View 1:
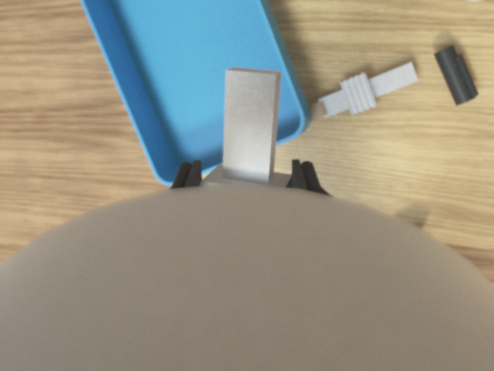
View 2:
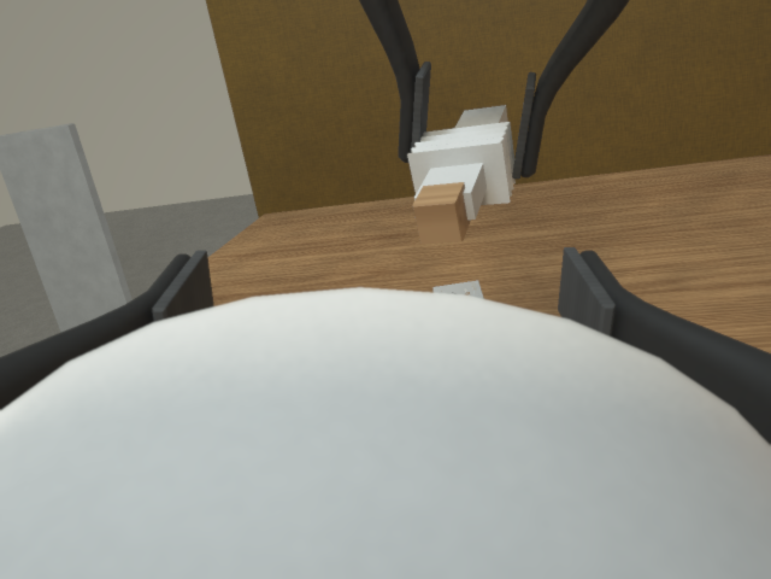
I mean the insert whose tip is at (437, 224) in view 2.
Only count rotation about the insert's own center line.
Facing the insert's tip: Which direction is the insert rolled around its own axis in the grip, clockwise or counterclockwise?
counterclockwise

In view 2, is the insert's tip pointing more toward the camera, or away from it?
toward

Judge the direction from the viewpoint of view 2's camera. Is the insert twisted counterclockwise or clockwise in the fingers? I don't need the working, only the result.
counterclockwise

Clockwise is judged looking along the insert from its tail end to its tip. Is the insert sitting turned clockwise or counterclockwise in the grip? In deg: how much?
15° clockwise
